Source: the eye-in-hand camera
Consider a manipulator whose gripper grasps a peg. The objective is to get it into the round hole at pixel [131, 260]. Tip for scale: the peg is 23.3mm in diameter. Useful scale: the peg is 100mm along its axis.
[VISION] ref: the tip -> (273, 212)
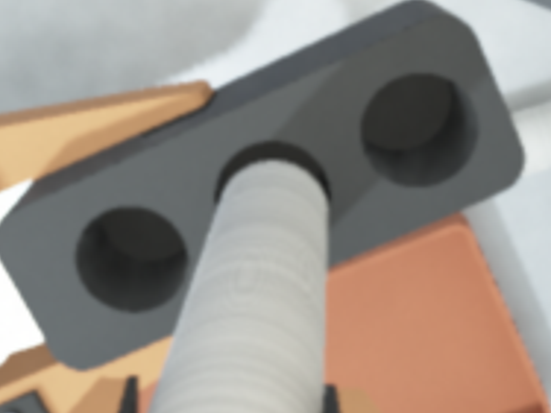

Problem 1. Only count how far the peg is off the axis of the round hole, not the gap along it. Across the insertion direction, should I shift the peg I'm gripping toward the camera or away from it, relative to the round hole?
I should shift it away from the camera.
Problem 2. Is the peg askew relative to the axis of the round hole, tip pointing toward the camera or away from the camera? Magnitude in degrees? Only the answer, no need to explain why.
Toward, 2 degrees
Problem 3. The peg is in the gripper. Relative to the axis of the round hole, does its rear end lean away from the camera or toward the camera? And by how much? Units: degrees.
Away, 2 degrees
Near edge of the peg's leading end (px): (284, 162)
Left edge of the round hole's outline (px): (75, 248)
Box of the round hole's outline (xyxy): [75, 206, 188, 312]
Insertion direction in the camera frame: [0.02, -0.25, 0.97]
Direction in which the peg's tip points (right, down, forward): [0.08, -0.28, 0.96]
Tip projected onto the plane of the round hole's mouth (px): (273, 211)
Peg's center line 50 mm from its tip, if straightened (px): (274, 308)
